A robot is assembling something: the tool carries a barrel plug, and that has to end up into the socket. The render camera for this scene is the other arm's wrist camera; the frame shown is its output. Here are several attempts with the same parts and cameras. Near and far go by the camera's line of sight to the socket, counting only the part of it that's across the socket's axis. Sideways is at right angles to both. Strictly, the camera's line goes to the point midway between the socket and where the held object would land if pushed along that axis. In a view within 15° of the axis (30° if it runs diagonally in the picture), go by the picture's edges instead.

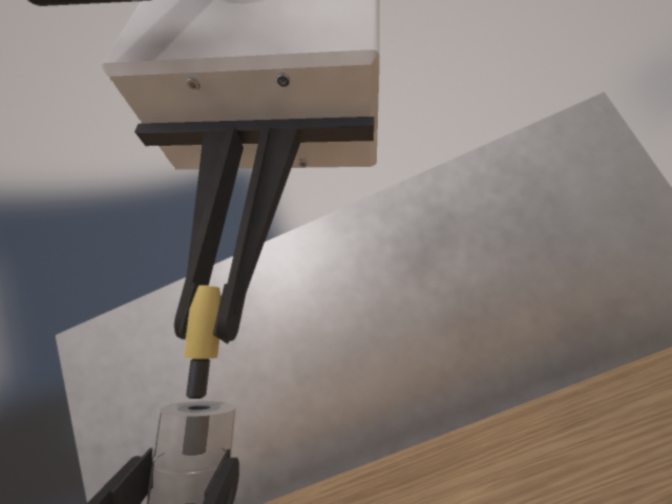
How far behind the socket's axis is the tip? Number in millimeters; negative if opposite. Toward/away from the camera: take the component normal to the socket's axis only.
2
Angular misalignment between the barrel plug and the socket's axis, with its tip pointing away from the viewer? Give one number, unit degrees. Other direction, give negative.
0
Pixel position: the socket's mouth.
(199, 407)
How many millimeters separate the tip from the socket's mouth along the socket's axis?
2 mm

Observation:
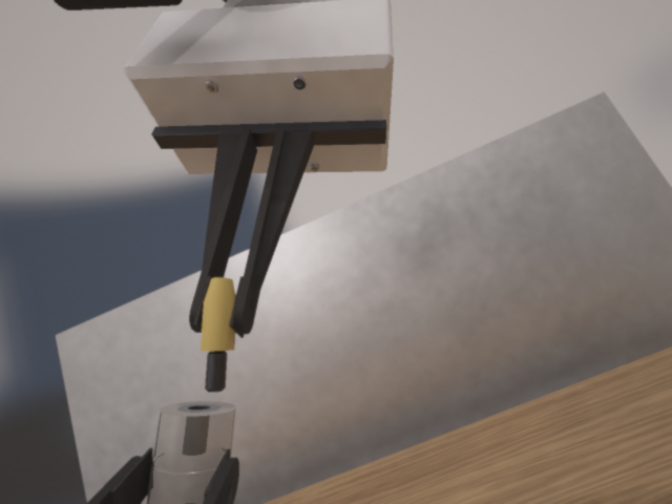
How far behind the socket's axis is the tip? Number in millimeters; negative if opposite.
-2
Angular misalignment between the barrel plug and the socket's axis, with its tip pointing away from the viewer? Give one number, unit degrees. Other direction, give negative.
-1
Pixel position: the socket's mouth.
(199, 407)
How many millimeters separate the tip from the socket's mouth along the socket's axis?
5 mm

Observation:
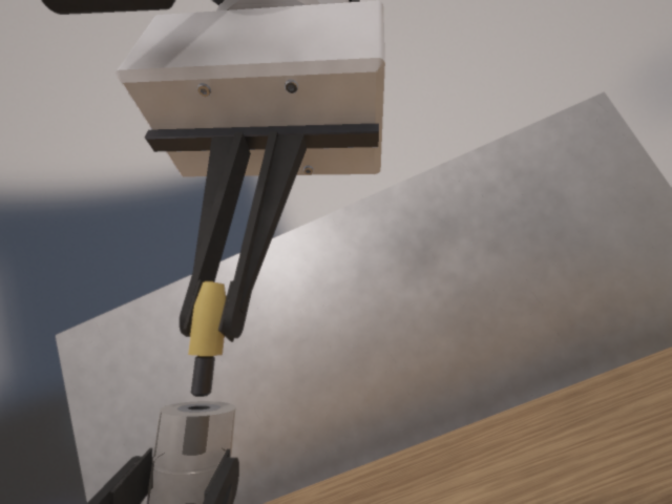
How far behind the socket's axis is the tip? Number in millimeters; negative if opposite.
0
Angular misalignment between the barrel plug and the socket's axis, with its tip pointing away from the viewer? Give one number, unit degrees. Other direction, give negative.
0
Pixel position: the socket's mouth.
(199, 407)
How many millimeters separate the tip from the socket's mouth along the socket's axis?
3 mm

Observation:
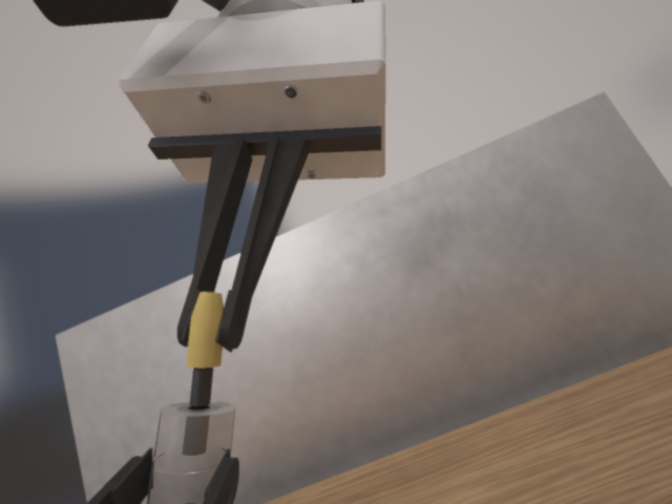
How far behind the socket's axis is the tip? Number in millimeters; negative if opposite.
0
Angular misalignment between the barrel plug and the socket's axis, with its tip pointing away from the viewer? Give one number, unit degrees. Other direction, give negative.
2
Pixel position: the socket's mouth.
(199, 407)
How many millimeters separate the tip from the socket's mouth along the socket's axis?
0 mm

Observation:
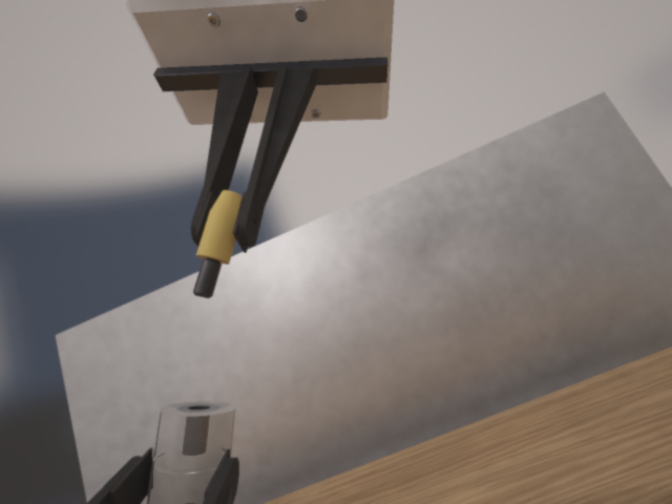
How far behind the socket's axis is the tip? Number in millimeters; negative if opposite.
-5
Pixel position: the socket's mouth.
(199, 407)
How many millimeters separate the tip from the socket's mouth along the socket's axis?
30 mm

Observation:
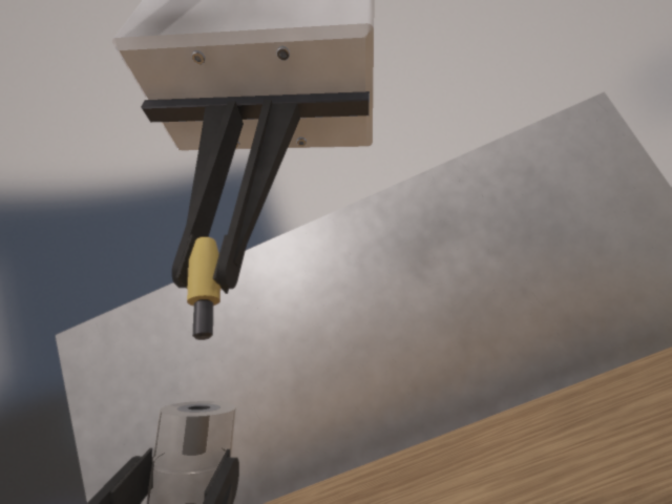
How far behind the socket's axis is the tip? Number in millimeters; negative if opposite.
-3
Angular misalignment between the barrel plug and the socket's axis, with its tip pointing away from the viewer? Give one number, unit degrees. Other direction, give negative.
-18
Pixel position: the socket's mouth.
(199, 407)
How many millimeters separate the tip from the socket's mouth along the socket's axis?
19 mm

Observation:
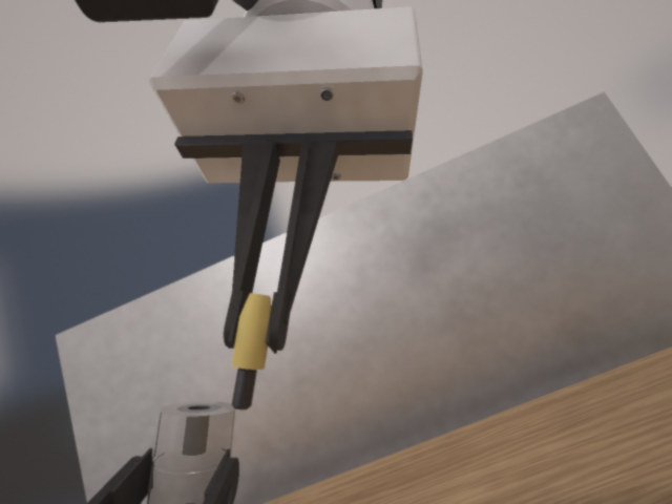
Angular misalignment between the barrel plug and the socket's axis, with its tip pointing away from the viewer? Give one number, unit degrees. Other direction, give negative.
2
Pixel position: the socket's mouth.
(199, 407)
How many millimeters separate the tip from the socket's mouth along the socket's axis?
0 mm
